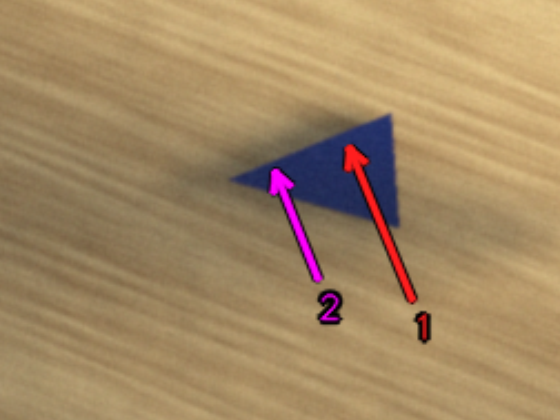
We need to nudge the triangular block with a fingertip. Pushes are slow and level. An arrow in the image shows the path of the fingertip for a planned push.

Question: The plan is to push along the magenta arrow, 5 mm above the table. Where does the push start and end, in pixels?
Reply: From (317, 278) to (275, 172)

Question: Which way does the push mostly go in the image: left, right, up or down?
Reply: up

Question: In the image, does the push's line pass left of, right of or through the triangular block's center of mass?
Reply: Left of it

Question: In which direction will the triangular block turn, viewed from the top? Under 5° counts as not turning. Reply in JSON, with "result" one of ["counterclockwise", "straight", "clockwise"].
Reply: {"result": "clockwise"}
